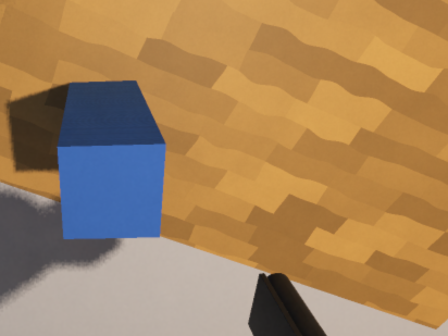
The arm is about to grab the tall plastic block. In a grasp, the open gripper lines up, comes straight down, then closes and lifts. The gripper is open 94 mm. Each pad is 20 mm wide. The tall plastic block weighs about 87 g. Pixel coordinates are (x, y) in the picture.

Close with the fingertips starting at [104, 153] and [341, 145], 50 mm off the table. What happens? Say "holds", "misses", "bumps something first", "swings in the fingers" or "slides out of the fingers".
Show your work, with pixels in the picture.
Way in: a finger hits the tall plastic block at [107, 221].
Answer: bumps something first
